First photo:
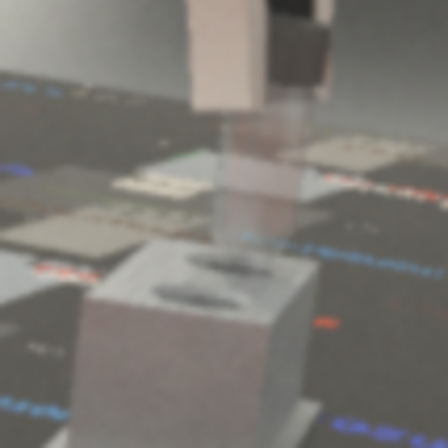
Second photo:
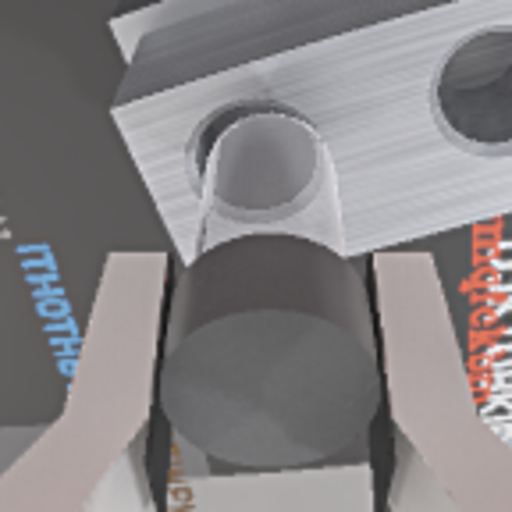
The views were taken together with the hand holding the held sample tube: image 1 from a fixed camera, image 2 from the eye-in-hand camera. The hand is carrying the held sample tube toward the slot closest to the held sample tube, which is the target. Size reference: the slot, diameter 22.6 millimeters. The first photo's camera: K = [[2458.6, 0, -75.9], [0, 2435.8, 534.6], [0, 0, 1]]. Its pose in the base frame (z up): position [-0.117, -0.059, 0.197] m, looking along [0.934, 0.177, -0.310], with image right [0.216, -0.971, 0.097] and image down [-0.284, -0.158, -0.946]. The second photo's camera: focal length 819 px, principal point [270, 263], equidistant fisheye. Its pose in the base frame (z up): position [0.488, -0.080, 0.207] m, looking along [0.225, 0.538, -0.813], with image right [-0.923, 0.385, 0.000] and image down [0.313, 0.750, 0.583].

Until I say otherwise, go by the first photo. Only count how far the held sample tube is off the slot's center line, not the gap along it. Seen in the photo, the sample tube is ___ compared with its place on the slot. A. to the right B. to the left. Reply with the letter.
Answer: A
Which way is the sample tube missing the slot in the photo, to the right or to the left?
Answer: It's missing it to the right.
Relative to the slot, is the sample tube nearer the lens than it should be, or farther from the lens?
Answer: Nearer
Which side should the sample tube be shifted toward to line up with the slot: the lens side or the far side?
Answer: the far side
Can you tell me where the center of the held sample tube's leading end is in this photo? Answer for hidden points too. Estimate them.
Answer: [247, 261]
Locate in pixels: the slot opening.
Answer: [235, 264]
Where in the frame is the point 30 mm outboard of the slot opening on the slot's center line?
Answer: [251, 150]
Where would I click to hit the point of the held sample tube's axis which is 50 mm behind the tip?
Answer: [274, 68]
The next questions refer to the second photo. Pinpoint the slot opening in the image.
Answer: [255, 164]
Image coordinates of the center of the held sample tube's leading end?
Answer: [270, 147]
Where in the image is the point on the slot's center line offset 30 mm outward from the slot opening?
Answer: [253, 258]
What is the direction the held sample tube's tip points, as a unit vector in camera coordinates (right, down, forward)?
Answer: [0.00, -0.58, 0.81]
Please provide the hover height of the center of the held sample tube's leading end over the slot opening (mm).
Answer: 2 mm
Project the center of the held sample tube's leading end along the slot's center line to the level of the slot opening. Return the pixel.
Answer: [270, 142]
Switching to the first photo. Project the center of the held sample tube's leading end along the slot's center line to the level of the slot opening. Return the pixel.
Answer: [246, 268]
